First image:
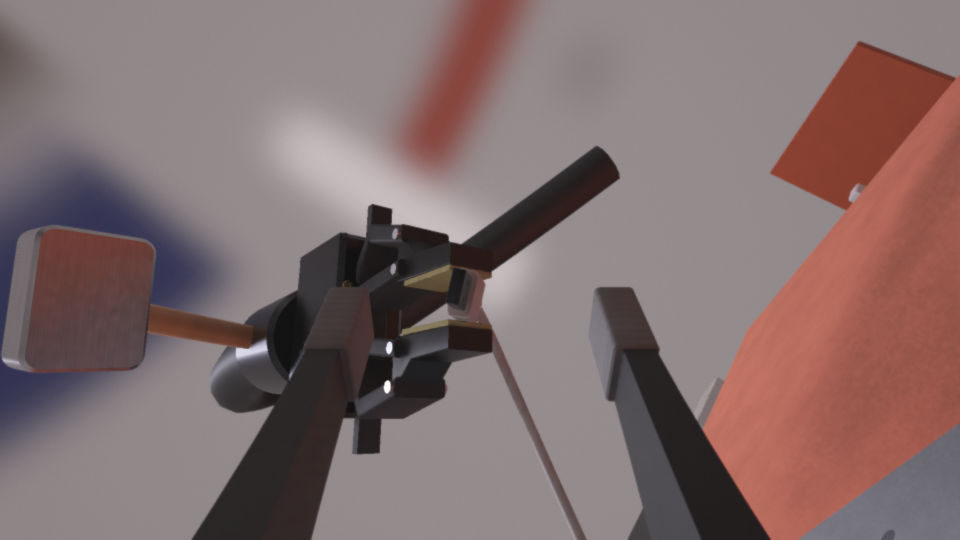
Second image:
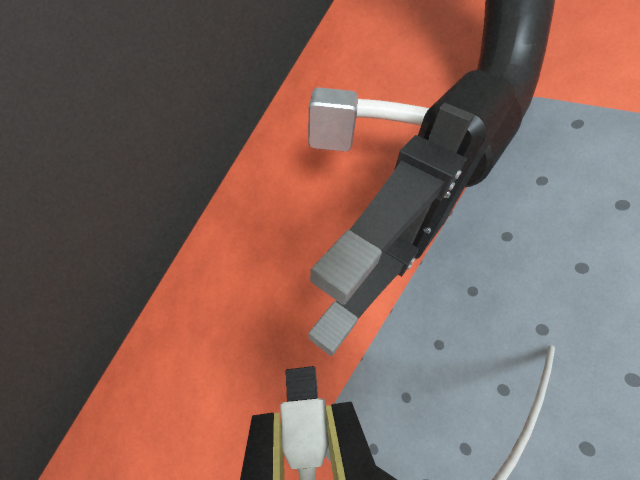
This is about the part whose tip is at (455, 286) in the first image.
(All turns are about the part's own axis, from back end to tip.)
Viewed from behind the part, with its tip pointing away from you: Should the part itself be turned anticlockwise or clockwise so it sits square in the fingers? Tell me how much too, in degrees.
12° clockwise
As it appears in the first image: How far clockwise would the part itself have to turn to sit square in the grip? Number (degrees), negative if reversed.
-12
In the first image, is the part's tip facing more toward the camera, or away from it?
toward
